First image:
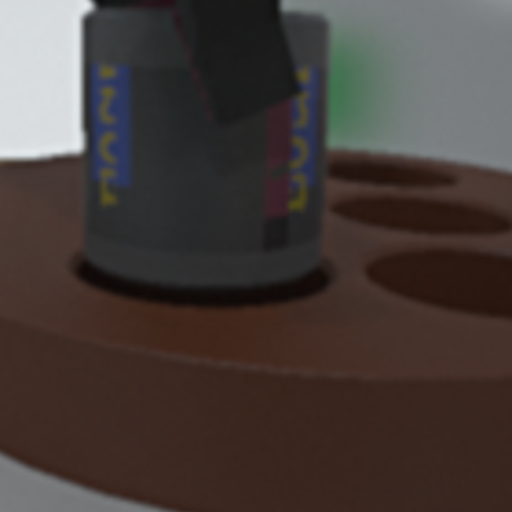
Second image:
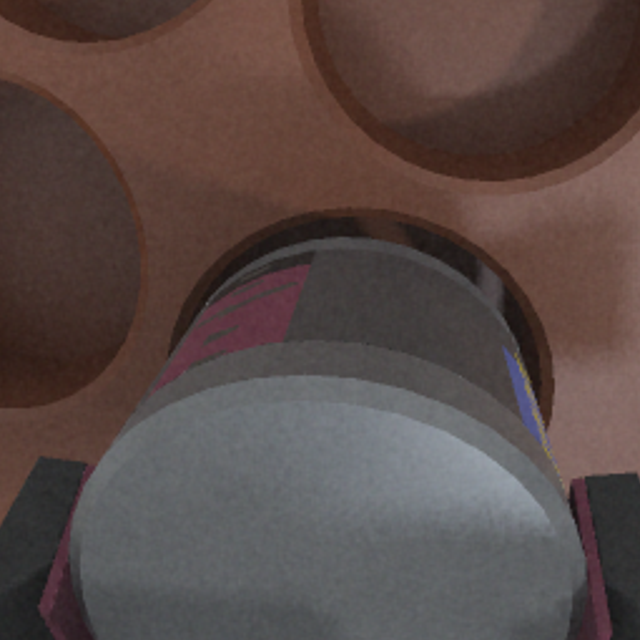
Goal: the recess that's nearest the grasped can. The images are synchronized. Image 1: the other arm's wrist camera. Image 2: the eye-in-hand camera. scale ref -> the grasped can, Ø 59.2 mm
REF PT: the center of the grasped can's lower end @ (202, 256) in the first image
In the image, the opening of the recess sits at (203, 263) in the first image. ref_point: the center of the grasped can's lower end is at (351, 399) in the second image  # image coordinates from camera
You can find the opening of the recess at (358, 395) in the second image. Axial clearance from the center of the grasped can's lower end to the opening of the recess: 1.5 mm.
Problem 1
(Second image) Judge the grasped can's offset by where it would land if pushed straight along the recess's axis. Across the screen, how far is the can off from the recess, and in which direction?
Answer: 1.0 mm to the left
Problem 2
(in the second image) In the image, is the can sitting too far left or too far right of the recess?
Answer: Left
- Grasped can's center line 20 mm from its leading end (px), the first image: (204, 177)
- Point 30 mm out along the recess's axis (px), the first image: (206, 143)
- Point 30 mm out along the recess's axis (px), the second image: (347, 479)
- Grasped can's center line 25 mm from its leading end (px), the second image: (342, 469)
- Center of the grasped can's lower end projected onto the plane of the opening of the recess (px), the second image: (352, 395)
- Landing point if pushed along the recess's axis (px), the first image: (201, 262)
